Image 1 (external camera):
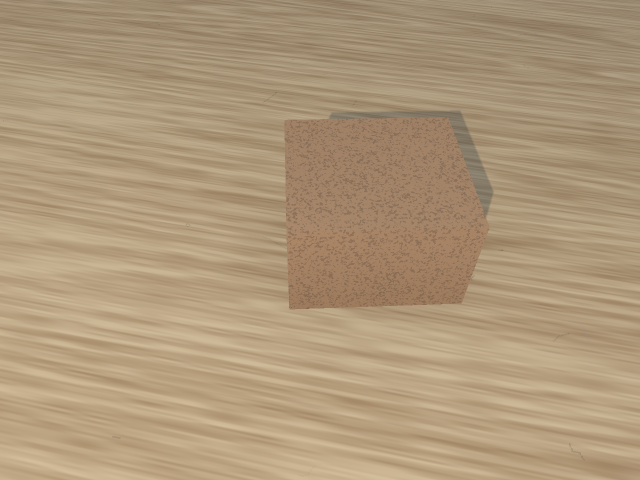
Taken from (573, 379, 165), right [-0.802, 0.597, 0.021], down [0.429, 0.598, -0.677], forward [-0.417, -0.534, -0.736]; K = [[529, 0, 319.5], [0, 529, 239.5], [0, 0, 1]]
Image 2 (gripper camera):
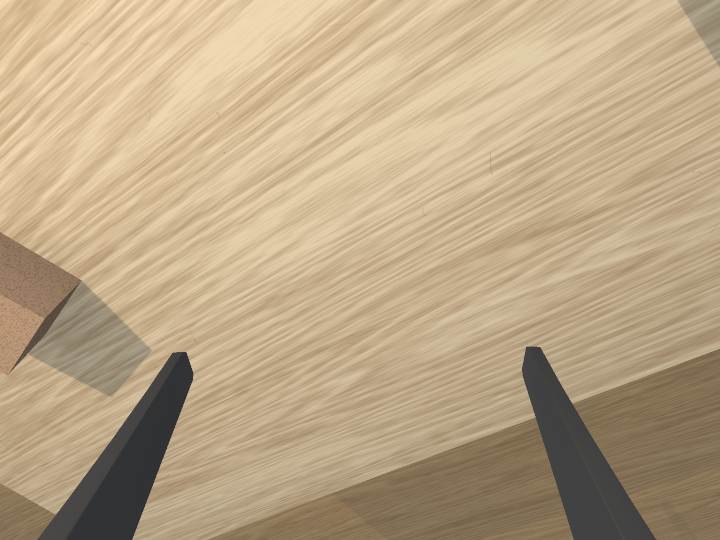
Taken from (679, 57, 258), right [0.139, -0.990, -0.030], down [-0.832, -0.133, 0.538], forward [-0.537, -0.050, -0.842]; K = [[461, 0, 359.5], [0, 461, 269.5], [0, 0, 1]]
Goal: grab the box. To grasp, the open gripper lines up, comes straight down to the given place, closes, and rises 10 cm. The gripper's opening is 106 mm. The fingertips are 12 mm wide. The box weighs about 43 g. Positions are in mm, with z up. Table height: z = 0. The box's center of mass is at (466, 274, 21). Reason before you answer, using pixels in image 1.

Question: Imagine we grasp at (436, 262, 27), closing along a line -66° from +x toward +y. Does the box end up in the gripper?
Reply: Open fingertips: (300, 116) and (536, 198)
Their height above the table: 27 mm
Way in: clear.
The fingers overlap it by 15 mm from their tips.
They meet a corner or a slope.
That's too steep for friction to hold.
Answer: No
